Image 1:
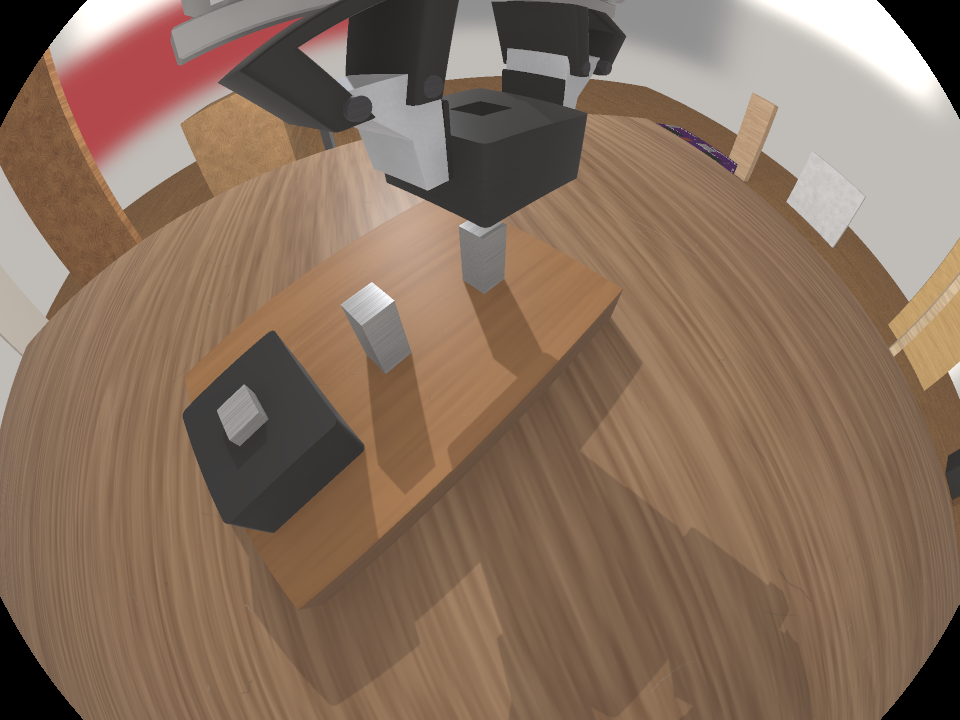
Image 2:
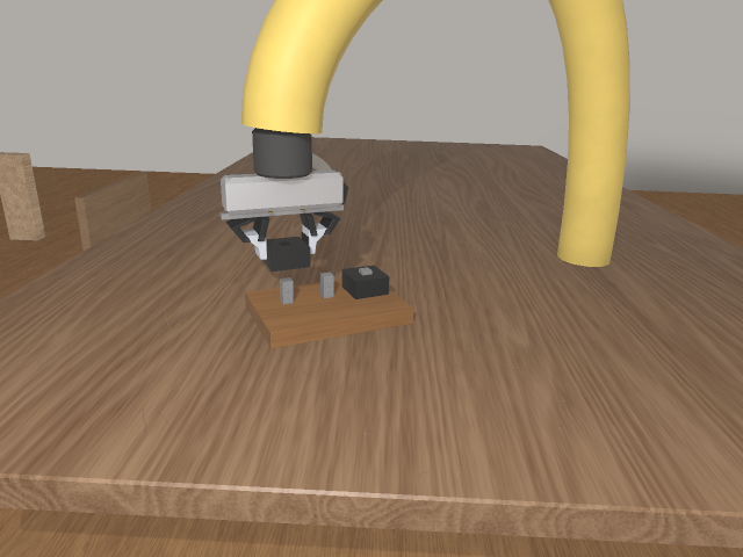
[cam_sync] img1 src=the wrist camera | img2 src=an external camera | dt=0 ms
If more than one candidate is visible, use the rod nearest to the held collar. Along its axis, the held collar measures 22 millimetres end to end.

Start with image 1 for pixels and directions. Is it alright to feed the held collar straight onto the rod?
Yes. It's lined up and straight, so guide it straight on.
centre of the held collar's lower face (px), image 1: (482, 174)
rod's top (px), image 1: (482, 225)
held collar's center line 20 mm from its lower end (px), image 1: (481, 113)
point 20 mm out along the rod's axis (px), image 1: (482, 172)
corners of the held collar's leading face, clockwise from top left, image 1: (383, 182), (479, 141), (579, 177), (486, 230)
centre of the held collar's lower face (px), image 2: (285, 263)
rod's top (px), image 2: (286, 279)
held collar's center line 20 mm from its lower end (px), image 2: (285, 245)
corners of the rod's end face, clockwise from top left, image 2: (279, 278), (289, 277), (292, 280), (282, 282)
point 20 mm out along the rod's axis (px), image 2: (285, 262)
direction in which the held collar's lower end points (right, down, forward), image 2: [-0.03, 0.93, 0.36]
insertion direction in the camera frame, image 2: [-0.03, 0.93, 0.36]
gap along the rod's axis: 19.3 mm
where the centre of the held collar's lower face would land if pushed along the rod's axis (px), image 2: (286, 279)
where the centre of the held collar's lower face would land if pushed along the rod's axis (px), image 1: (482, 225)
